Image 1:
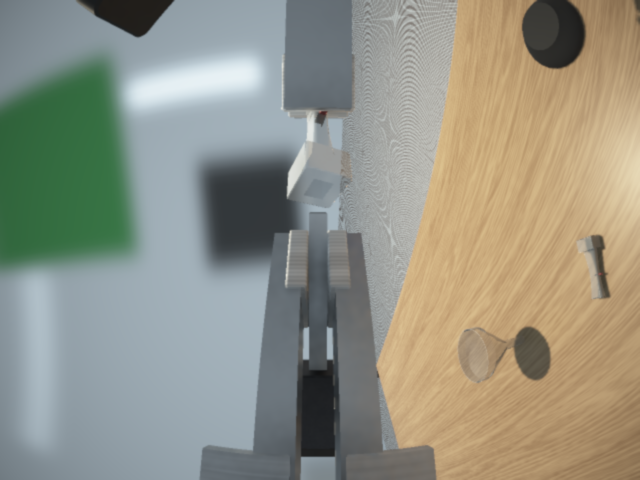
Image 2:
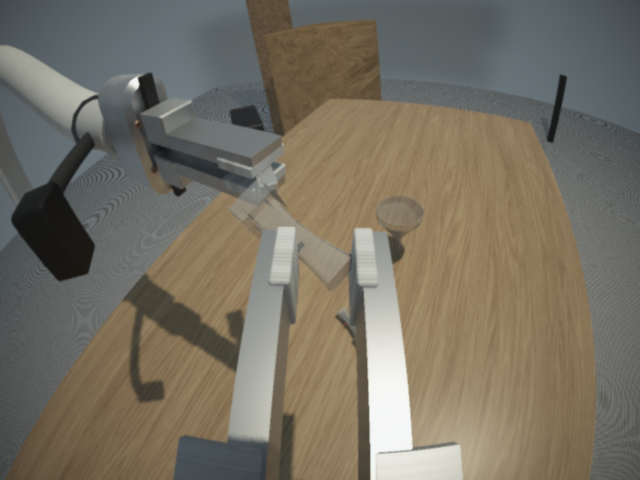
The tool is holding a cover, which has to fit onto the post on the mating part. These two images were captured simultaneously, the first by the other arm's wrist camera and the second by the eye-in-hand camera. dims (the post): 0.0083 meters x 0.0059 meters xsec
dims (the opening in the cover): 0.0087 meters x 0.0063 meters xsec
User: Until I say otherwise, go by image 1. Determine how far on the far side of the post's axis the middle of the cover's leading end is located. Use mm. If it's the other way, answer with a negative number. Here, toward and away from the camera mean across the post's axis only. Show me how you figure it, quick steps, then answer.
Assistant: Image 1: leading end at (318, 189), post at (318, 213)
Image 2: leading end at (251, 203), post at (269, 189)
Let g be the gap along the axis, d the offset away from image 1's camera, and s the offset to the right in image 1
s ≈ 0.1 mm
In image 1 it looks 7.2 mm out along the axis: 0.99 g - 0.13 d = 7.2
In image 2 it looks -8.9 mm across the axis (right is positive): 0.99 d - 0.17 s = -8.9
Solving: g = 6.1 mm, d = -9.0 mm
=> -9.0

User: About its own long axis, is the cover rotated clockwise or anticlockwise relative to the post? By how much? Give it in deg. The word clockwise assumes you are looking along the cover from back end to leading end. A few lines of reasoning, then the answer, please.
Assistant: Across its leading end, its midline runs from (295, 183) to (340, 195)
Matched to the post, that would run from (293, 189) to (342, 189)
So it's rolled about 23° anticlockwise
=> Anticlockwise, 23°

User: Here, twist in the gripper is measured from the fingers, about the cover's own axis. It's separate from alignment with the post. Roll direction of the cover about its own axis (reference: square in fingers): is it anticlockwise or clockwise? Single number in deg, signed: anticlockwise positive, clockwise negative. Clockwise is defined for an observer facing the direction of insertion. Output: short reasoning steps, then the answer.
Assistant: Across its leading end, its midline runs from (295, 183) to (340, 195)
Square in the fingers, that would run from (293, 190) to (342, 189)
So it's rolled about 24° anticlockwise
=> 24

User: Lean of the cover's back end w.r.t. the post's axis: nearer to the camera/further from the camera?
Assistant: Further

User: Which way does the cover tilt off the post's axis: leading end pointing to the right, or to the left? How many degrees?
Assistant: Right, 1°
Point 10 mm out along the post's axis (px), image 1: (318, 183)
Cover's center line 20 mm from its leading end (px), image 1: (317, 143)
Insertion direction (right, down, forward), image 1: [0.00, 1.00, -0.02]
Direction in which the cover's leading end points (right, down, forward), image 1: [0.01, 0.89, -0.45]
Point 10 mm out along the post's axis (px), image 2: (274, 203)
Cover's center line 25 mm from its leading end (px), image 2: (290, 233)
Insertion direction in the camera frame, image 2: [-0.32, -0.70, 0.63]
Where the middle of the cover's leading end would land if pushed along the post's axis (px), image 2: (248, 194)
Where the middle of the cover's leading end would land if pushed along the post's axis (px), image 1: (318, 209)
